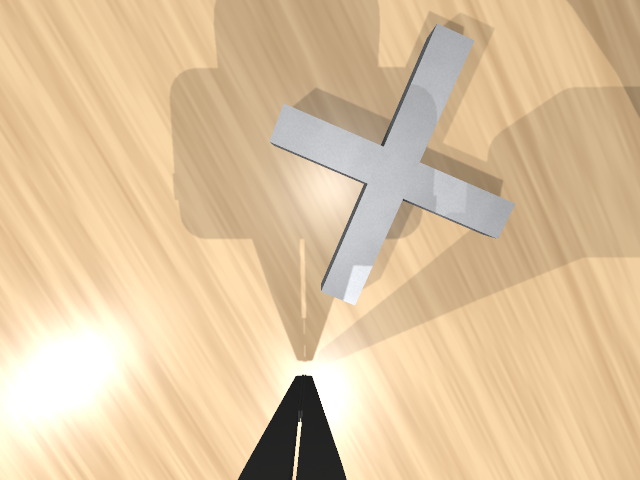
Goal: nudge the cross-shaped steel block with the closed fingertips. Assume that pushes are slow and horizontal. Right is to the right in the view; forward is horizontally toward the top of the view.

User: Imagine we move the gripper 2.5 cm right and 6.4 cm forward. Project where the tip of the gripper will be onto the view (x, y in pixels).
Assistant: (354, 259)

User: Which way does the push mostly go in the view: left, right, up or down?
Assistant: up

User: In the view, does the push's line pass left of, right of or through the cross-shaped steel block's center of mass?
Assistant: Through it

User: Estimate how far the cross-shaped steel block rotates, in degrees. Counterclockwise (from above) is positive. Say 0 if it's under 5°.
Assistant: 0
